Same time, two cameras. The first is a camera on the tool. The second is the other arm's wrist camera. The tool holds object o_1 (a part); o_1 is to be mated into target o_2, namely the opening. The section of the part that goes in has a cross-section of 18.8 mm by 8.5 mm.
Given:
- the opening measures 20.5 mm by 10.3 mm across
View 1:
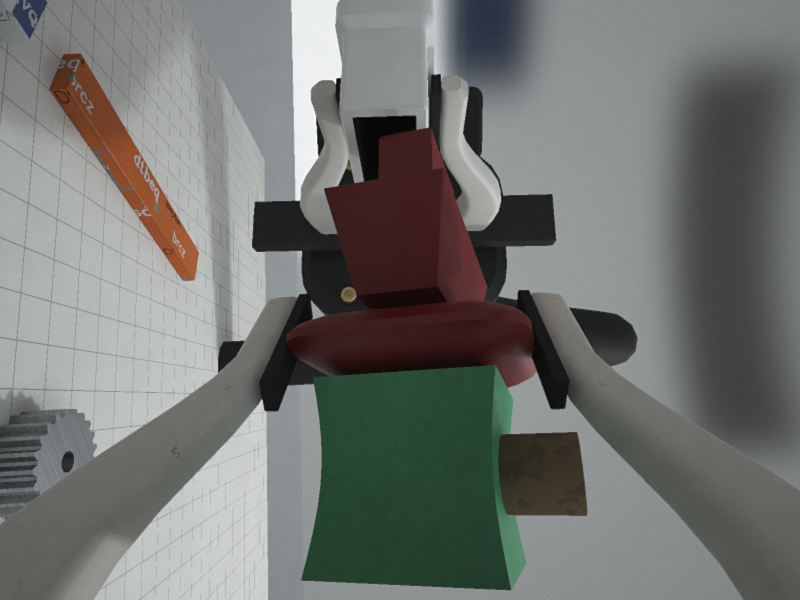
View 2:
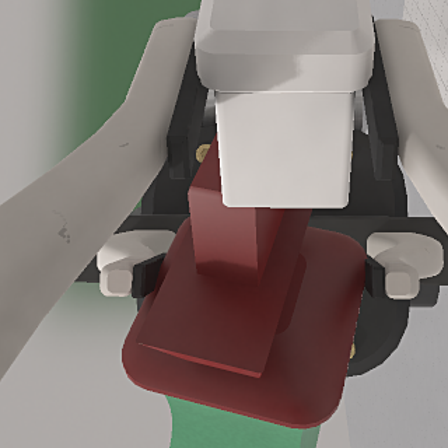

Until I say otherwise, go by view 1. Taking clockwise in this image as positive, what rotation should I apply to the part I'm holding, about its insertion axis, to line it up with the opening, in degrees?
+14°

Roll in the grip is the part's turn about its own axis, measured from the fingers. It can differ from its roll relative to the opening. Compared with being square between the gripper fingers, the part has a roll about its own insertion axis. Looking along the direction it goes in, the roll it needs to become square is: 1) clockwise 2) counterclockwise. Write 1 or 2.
1

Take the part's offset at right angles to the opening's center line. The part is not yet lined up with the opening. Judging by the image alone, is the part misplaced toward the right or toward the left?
Toward the right

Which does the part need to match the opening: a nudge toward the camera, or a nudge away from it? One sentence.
It needs a nudge away from the camera.

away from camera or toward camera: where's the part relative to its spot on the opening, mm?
toward camera, 1.5 mm
